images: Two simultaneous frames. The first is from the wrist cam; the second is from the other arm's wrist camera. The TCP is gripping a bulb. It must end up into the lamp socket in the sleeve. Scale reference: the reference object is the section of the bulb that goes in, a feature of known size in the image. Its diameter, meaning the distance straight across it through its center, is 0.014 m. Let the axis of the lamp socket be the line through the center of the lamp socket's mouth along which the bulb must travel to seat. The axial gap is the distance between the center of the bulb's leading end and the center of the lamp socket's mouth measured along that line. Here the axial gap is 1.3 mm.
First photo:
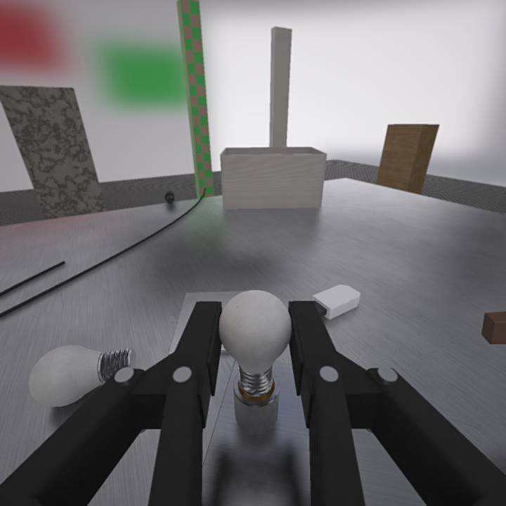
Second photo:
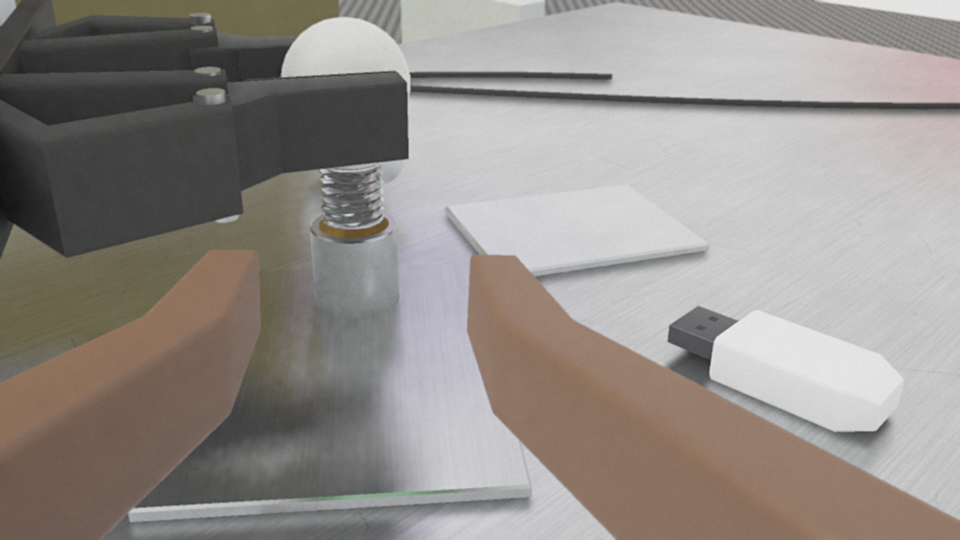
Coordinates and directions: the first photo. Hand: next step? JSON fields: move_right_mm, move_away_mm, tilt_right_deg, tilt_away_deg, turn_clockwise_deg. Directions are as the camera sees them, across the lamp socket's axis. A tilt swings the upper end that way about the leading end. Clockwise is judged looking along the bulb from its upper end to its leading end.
{"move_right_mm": 0.1, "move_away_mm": 0.0, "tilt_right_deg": 0, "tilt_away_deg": 0, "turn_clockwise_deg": 0}
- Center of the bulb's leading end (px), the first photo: (256,382)
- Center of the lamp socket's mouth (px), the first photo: (256,384)
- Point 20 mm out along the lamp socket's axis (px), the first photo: (256,349)
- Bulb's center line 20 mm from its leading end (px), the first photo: (255,347)
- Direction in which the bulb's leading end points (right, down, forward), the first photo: [0.02, 0.89, 0.45]
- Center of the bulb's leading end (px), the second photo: (353,218)
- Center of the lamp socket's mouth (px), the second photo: (353,224)
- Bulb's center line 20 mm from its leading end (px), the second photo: (348,131)
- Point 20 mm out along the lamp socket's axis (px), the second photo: (349,137)
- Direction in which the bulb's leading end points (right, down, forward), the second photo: [-0.01, 0.90, 0.43]
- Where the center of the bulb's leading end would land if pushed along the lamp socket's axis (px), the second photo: (353,223)
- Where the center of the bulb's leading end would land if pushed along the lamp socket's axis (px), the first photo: (256,384)
